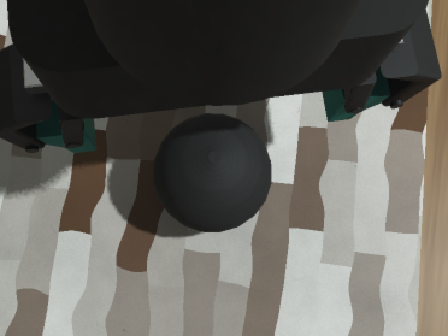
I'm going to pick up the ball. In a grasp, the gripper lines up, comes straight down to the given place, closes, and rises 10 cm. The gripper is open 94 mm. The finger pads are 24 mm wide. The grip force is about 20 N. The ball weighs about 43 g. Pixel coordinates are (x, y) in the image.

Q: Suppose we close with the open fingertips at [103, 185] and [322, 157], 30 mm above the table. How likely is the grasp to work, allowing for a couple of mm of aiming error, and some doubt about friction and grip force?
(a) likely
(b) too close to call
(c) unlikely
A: a
